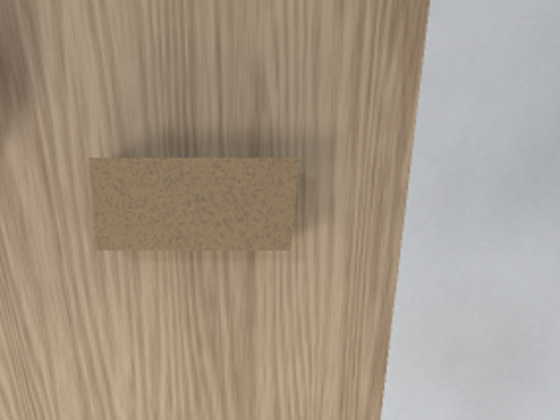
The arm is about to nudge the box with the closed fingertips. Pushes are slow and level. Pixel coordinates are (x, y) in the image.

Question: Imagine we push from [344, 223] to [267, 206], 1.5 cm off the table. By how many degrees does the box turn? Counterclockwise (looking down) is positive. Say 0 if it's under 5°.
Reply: 0
